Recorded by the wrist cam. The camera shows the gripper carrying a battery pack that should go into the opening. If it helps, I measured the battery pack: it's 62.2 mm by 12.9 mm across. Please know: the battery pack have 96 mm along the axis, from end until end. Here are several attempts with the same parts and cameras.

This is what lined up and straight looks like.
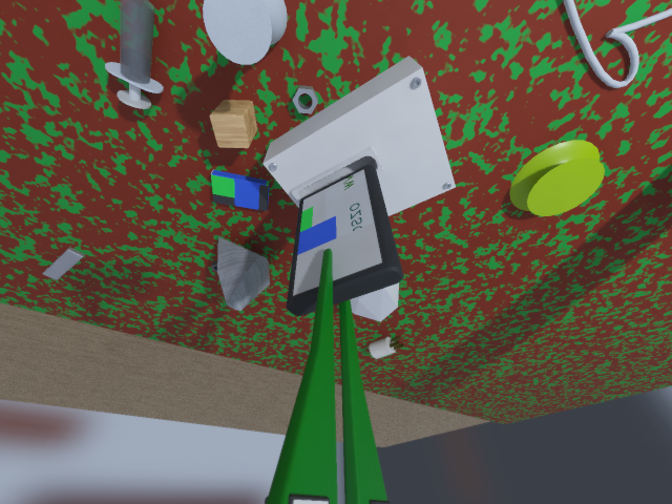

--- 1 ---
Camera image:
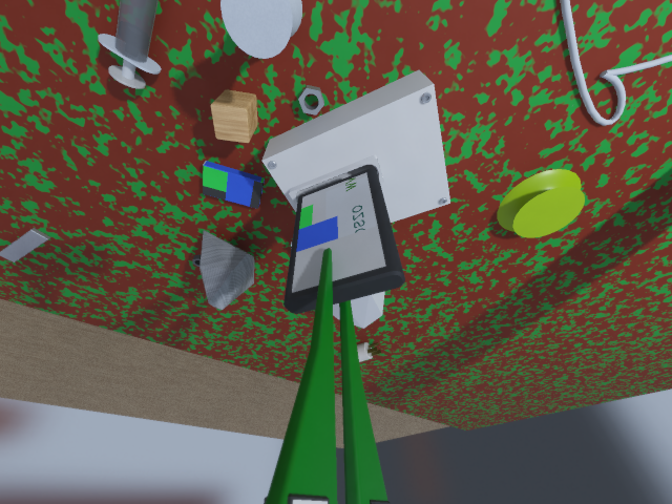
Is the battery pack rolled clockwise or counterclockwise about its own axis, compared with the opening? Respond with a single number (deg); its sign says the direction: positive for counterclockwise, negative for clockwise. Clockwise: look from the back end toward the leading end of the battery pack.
0.0
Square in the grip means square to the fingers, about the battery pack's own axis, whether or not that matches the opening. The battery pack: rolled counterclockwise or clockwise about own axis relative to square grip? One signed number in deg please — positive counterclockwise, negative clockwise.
-6.4
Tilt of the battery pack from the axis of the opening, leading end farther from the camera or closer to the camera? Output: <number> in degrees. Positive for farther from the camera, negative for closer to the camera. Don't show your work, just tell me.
0.1

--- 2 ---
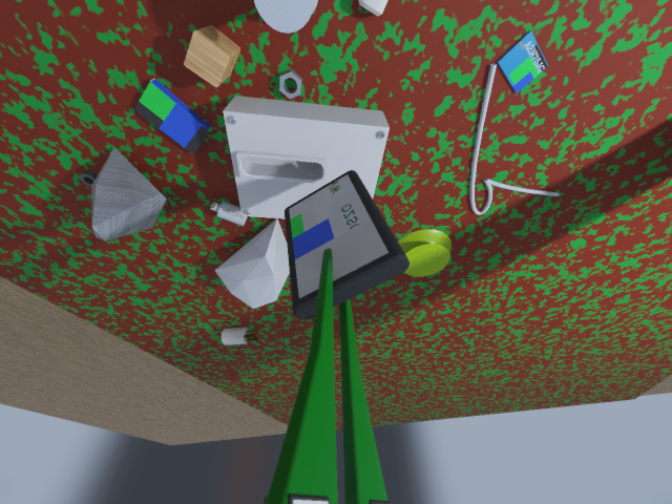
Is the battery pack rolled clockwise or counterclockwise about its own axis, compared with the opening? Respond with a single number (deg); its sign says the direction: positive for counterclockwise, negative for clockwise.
33.4
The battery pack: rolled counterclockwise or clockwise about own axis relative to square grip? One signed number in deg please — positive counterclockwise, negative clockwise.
-1.8
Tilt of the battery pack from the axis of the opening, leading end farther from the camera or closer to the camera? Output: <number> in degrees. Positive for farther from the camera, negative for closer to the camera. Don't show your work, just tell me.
6.4

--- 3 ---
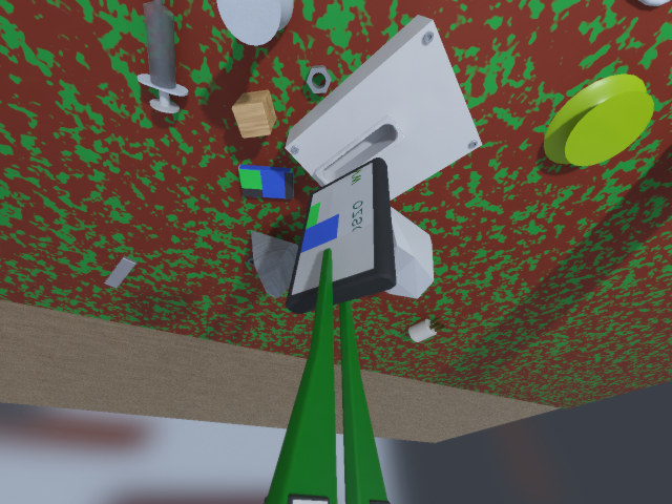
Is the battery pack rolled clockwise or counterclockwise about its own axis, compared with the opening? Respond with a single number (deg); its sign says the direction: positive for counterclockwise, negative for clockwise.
-3.4
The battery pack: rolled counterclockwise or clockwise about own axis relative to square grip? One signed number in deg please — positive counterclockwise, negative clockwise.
5.1
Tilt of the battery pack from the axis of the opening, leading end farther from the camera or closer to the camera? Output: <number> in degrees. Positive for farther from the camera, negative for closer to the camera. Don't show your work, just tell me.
-3.5

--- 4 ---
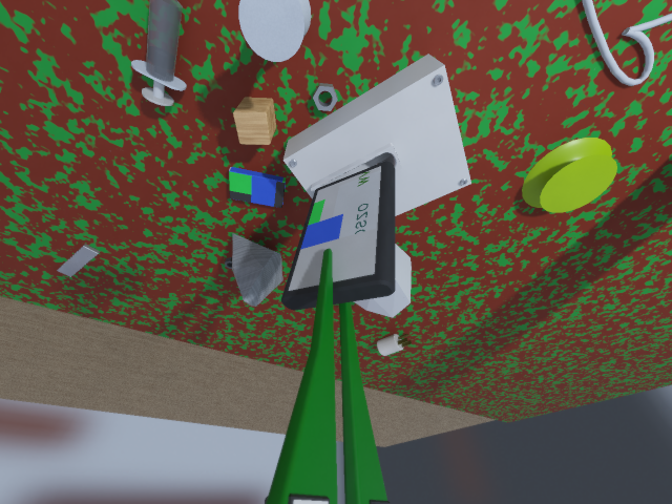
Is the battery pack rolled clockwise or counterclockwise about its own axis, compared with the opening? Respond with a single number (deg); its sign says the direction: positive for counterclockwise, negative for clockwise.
0.0
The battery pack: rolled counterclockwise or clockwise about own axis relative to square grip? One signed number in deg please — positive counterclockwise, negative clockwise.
0.0
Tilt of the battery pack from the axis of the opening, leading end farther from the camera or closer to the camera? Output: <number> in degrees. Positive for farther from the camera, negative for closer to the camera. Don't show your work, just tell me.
-3.6

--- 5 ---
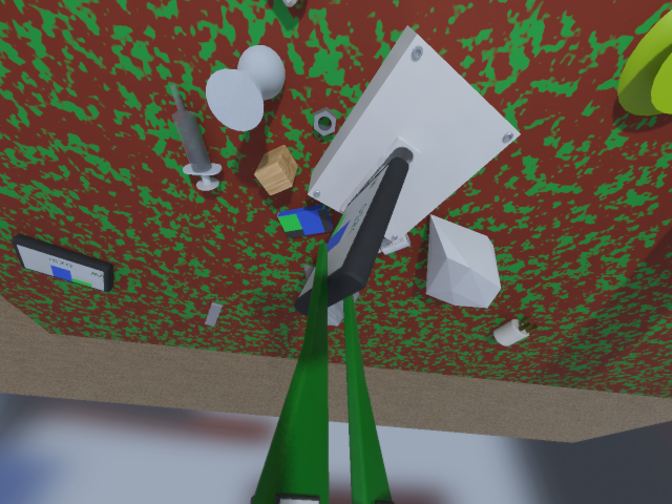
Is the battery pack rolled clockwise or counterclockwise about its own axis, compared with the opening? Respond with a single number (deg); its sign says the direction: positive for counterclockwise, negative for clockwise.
0.5
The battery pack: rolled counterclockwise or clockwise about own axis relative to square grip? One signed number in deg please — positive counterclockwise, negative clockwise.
29.5
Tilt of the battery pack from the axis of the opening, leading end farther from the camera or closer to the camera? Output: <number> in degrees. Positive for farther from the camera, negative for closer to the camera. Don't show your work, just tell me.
0.0

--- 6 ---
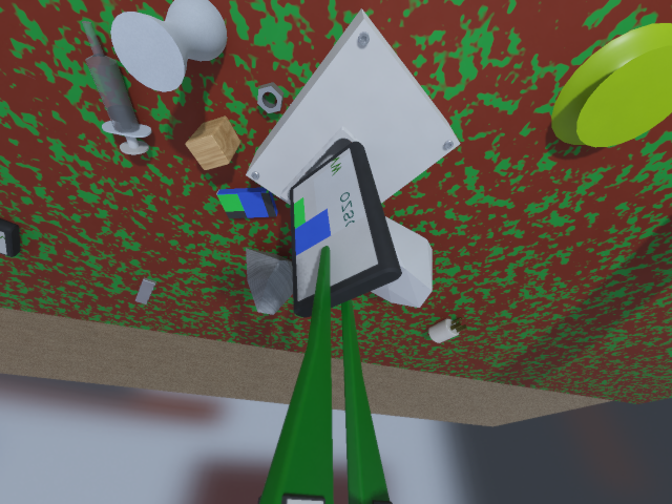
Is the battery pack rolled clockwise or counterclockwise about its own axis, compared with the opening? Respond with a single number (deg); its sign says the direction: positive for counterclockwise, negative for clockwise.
-9.7
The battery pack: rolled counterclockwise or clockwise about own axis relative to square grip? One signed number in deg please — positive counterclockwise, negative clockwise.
8.9
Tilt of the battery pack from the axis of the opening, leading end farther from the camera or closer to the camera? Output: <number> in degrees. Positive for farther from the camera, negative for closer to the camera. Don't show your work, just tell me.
-5.8

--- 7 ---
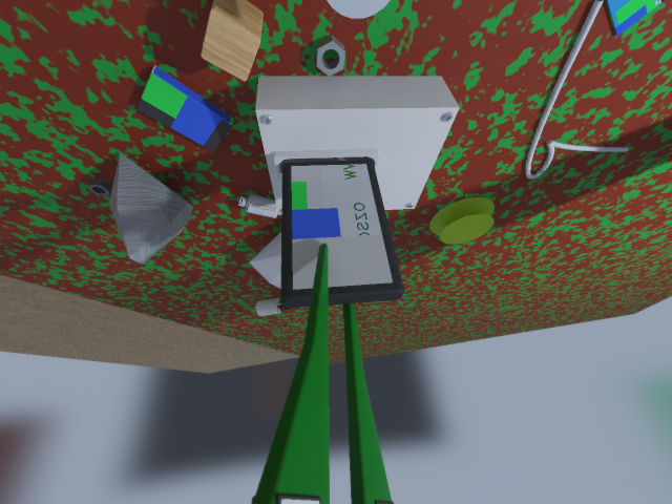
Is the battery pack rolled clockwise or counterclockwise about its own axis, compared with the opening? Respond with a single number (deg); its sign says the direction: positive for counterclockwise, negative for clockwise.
0.0
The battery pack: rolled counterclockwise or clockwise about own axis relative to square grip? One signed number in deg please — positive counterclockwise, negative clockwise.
-31.5
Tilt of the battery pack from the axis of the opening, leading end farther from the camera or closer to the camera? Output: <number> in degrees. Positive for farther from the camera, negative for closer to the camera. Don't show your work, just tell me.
0.1
